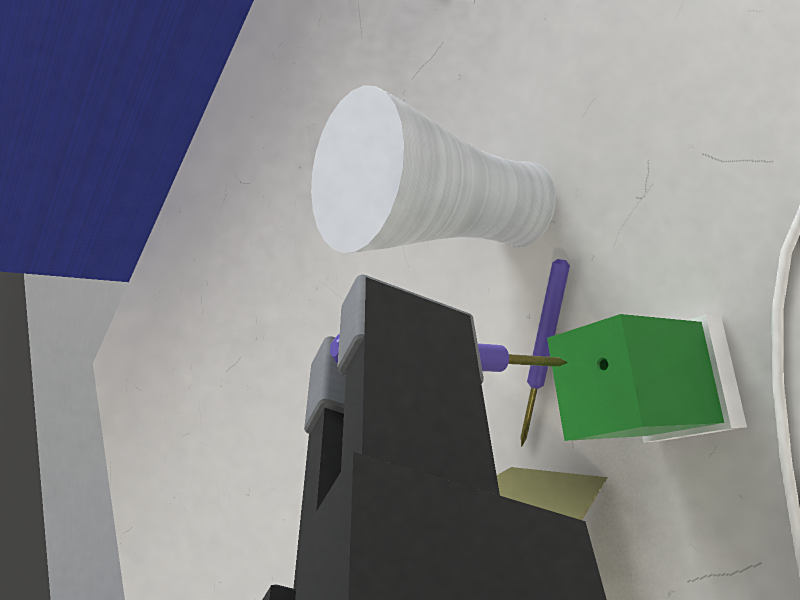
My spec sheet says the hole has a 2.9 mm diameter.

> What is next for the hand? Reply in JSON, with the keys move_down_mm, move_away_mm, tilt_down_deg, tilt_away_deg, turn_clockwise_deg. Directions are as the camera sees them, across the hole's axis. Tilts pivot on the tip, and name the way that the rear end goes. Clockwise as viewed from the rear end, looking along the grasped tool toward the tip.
{"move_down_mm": 0.3, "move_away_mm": -0.4, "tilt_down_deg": 1, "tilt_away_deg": 1, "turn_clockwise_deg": 0}
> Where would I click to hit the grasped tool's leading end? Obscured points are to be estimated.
(567, 362)
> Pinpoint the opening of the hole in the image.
(602, 364)
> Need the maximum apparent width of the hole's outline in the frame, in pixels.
11 px
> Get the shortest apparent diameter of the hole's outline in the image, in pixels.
9 px
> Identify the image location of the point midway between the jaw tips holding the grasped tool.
(390, 341)
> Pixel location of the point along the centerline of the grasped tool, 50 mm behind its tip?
(414, 353)
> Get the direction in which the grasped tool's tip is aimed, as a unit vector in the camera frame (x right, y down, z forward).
[0.79, 0.09, 0.61]
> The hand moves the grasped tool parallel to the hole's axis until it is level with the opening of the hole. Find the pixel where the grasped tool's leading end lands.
(601, 363)
